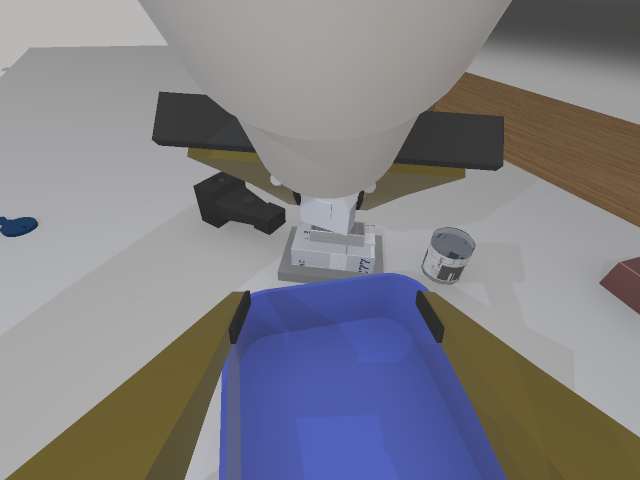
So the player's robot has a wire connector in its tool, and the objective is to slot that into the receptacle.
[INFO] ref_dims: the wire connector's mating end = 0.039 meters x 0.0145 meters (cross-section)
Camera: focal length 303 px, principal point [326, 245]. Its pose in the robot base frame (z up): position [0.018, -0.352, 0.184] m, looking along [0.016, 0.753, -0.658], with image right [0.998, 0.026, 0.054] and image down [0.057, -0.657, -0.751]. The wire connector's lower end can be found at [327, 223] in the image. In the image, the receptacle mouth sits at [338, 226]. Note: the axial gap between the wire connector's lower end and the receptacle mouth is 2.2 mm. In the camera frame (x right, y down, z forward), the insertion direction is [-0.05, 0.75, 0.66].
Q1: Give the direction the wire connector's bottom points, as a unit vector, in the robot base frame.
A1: [0.00, 0.00, -1.00]

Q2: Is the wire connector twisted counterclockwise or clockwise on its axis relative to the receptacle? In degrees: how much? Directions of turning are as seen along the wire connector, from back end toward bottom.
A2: 18.4° clockwise

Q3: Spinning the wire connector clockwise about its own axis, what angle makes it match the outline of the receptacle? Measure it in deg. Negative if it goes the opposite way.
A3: -18.4

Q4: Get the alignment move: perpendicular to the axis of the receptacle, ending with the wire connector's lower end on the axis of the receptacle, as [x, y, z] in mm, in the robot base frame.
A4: [9.1, 0.3, 0.0]

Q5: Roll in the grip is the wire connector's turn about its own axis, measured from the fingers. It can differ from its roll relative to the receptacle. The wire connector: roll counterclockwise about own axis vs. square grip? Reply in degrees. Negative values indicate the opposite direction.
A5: -20.6

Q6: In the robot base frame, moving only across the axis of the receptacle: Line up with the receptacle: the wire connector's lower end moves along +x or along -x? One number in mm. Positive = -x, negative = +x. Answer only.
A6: -9

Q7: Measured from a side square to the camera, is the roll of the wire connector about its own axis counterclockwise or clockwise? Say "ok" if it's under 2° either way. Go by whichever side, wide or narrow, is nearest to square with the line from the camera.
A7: clockwise
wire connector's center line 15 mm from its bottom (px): [328, 207]
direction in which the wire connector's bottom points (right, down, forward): [-0.05, 0.75, 0.66]
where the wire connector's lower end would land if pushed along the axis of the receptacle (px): [326, 225]
